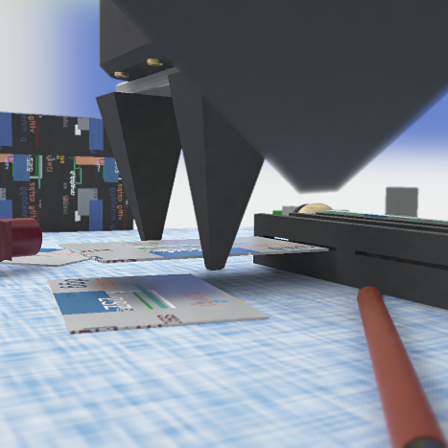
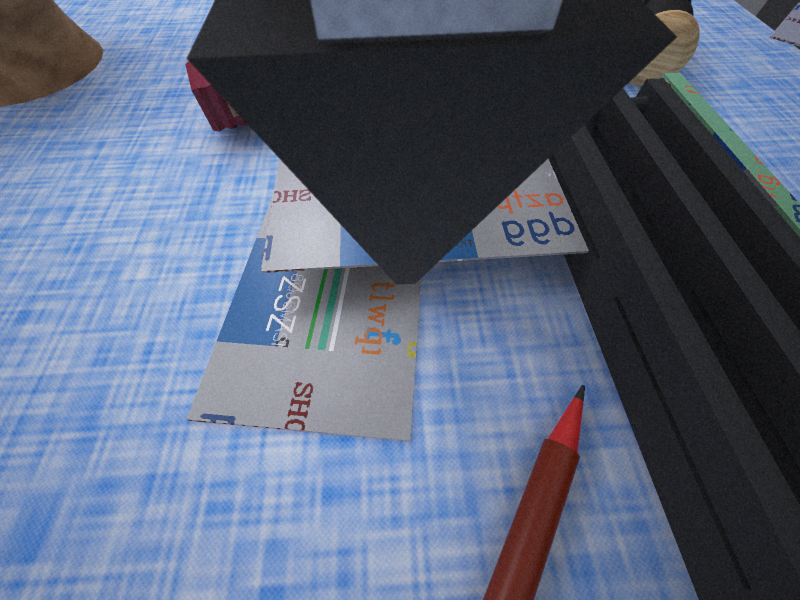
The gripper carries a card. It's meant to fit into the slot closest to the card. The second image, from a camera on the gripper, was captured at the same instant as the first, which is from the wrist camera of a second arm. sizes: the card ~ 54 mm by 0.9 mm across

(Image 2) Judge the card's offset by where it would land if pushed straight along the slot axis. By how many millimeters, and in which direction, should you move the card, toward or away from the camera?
2 mm toward the camera
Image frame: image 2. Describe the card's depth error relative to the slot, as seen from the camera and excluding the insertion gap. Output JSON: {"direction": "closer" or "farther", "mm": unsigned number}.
{"direction": "farther", "mm": 2}
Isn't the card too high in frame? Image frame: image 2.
Yes
